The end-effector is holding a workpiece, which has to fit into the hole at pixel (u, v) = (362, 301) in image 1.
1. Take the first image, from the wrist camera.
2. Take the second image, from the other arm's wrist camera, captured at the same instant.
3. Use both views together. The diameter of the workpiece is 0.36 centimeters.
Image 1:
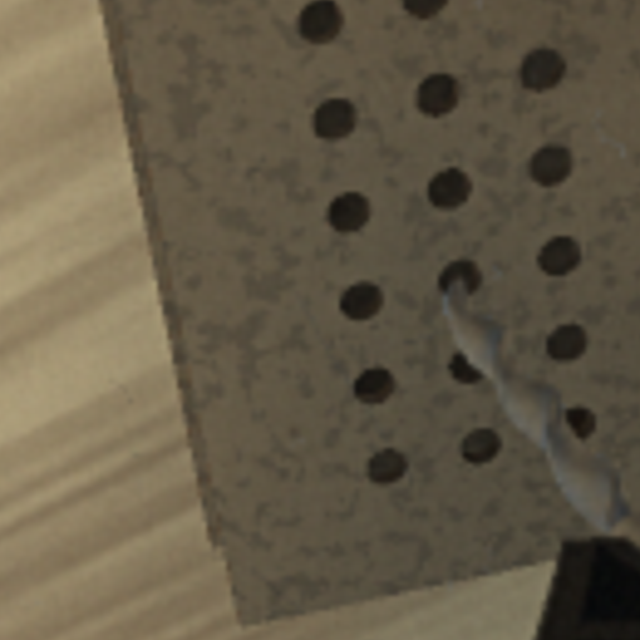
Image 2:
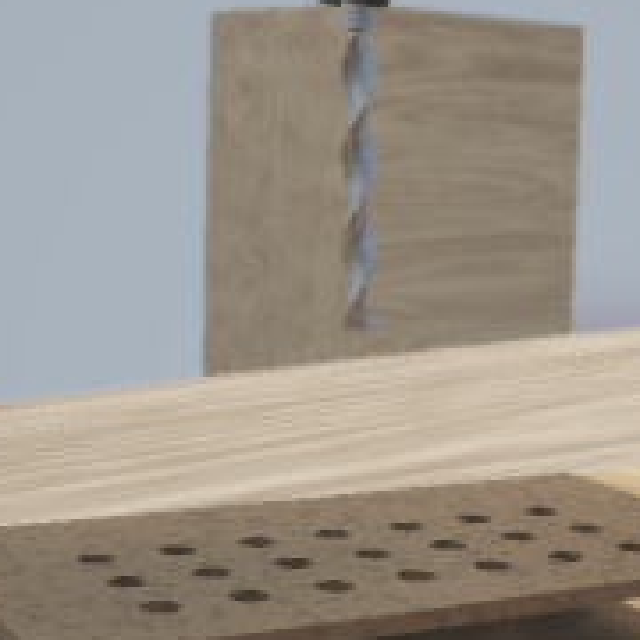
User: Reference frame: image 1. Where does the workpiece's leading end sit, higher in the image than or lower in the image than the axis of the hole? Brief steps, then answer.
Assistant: Leading end at (456, 300), hole at (362, 301)
Gap along the axis ≈ 22.1 mm
Pushed straight in, it lands at (368, 194)
Its miss has a component of 108.1 px toward the top of the picture
Scale that way ≈ 10.52 px/mm
Offset = 108.1 / 10.52 = 10.3 mm
Answer: Higher
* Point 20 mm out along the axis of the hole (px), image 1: (436, 409)
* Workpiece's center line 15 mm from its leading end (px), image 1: (532, 401)
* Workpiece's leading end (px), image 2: (357, 328)
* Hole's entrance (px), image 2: (257, 542)
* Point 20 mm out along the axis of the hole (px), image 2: (259, 350)
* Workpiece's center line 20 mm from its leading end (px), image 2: (358, 133)
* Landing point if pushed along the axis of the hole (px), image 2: (352, 537)

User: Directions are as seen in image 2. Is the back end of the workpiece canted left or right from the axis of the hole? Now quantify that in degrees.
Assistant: Left, 1°
